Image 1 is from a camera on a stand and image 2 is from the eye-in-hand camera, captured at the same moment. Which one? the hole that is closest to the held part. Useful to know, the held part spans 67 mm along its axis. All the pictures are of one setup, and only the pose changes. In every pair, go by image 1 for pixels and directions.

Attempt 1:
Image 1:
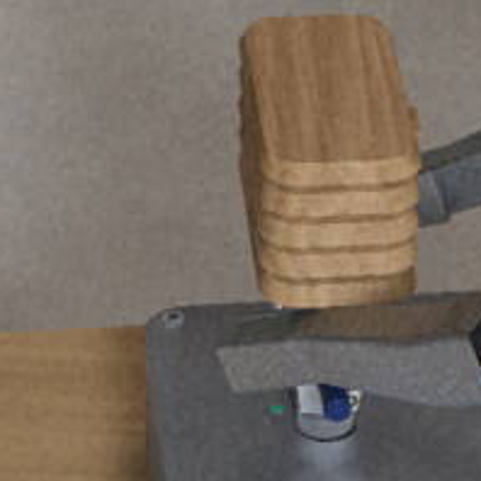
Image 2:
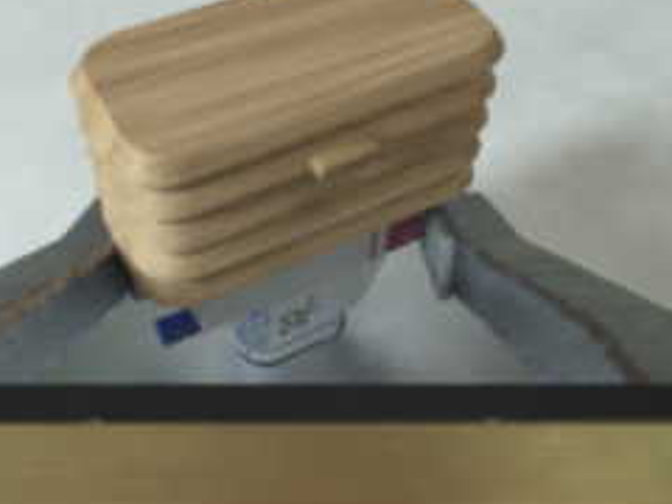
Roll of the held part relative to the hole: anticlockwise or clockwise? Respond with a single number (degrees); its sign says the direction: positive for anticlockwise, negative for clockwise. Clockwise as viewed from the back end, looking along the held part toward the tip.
-1.0

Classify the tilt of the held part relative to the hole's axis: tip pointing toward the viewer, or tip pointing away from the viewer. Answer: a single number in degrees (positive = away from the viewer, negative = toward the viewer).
0.0

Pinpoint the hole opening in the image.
(321, 406)

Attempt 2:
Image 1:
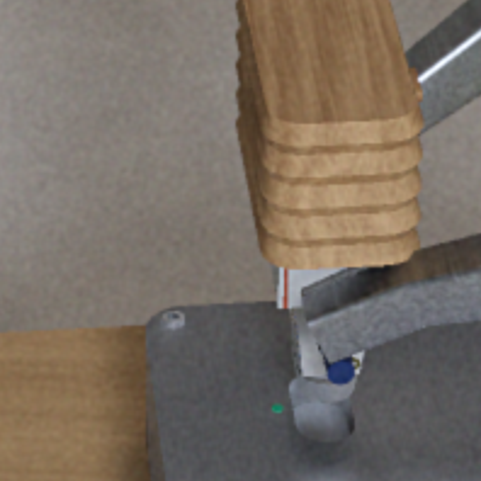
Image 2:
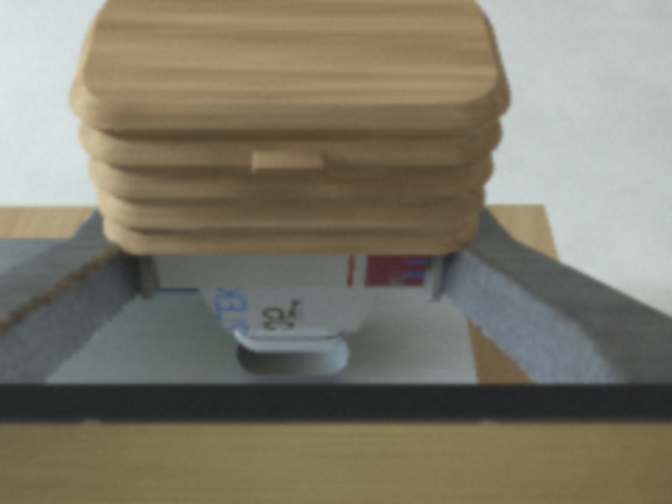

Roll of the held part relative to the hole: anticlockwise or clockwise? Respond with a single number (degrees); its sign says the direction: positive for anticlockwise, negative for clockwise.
0.0

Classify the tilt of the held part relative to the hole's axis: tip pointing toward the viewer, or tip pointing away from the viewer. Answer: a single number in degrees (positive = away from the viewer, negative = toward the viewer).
0.2

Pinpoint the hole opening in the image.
(321, 406)

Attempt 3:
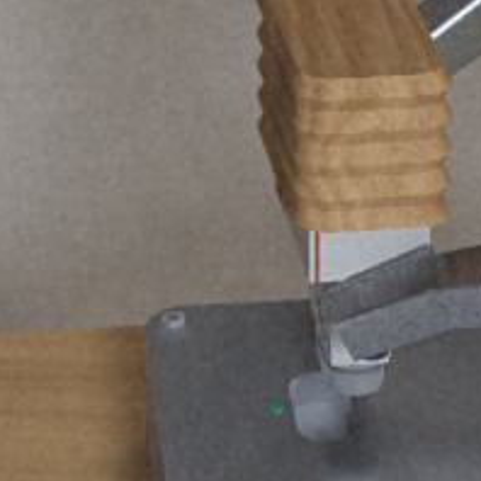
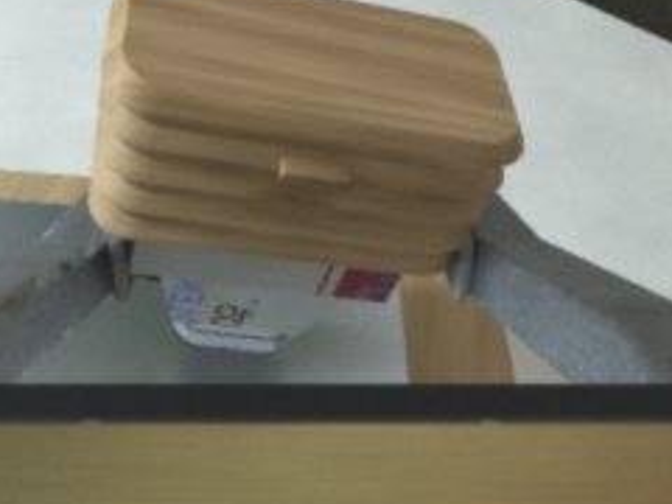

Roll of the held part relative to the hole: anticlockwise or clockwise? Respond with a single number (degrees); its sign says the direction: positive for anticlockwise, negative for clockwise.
2.1

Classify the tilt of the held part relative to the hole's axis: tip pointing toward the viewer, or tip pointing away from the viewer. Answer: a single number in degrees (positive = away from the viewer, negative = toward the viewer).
-8.0

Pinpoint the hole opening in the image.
(321, 406)

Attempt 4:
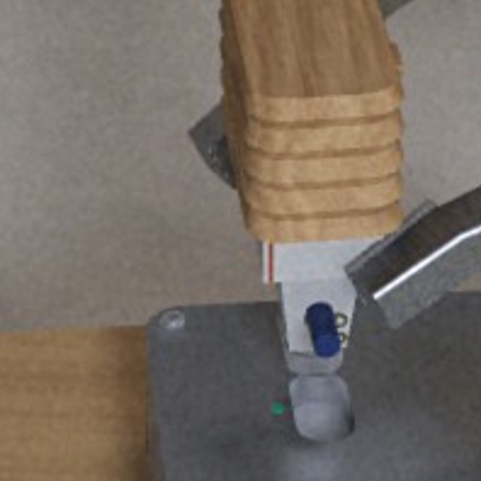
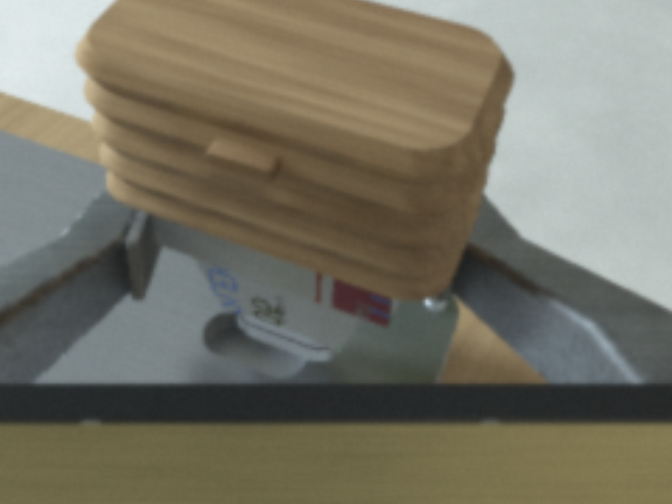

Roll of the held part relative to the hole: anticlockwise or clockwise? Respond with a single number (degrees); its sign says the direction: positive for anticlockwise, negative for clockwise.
0.3

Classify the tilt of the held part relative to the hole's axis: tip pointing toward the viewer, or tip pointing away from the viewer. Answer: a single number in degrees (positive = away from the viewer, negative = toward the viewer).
0.1

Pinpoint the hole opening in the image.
(321, 406)

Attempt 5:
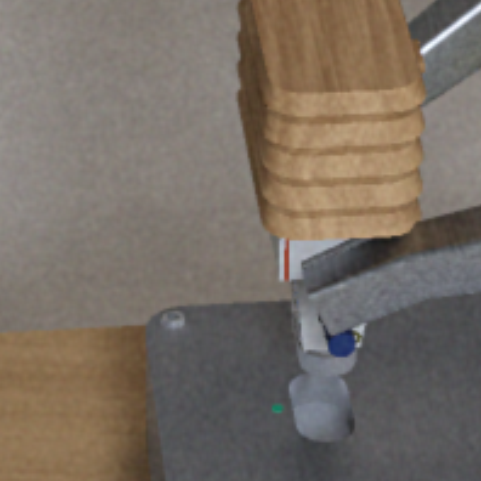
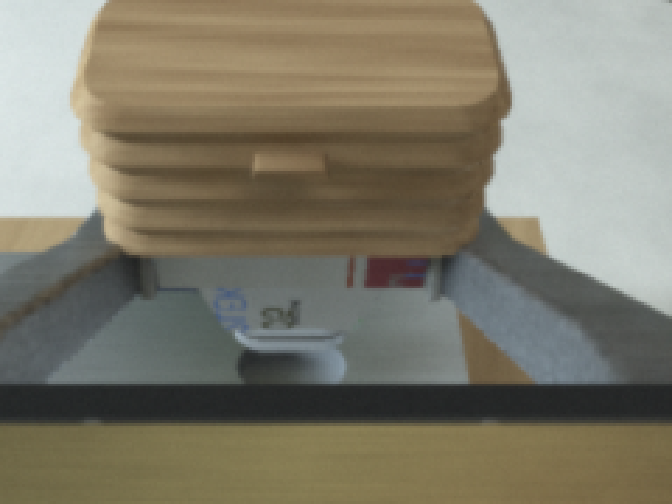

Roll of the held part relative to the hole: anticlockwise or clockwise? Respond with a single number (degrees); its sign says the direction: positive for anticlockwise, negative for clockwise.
0.0

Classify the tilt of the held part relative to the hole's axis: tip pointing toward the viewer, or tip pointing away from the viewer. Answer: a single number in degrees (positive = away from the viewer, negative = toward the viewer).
0.0

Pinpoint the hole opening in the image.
(321, 406)

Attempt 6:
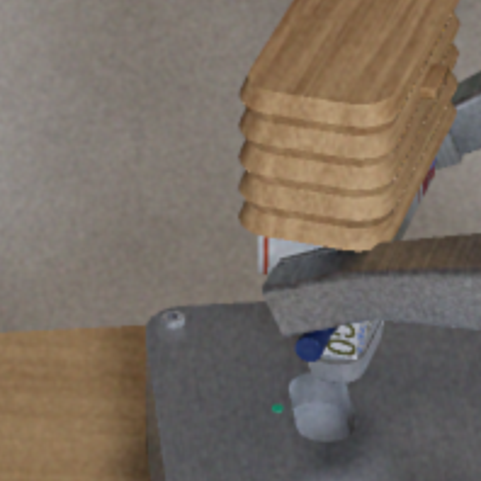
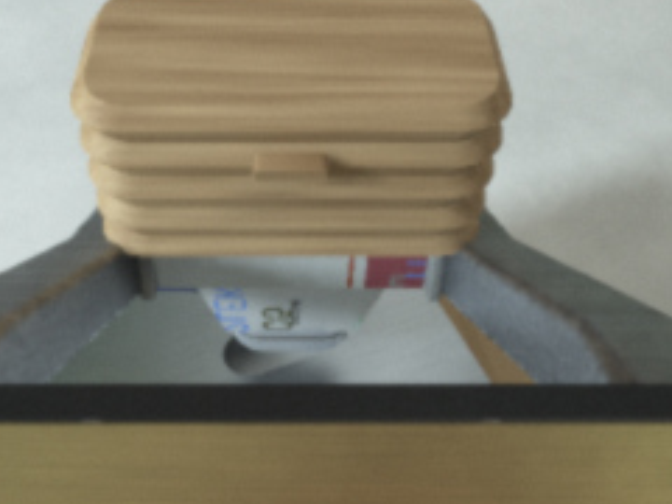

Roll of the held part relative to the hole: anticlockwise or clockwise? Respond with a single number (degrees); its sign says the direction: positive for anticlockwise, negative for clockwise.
-22.7

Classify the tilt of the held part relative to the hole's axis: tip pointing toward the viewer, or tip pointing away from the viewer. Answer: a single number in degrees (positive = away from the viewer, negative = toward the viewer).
0.0

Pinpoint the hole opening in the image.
(321, 406)
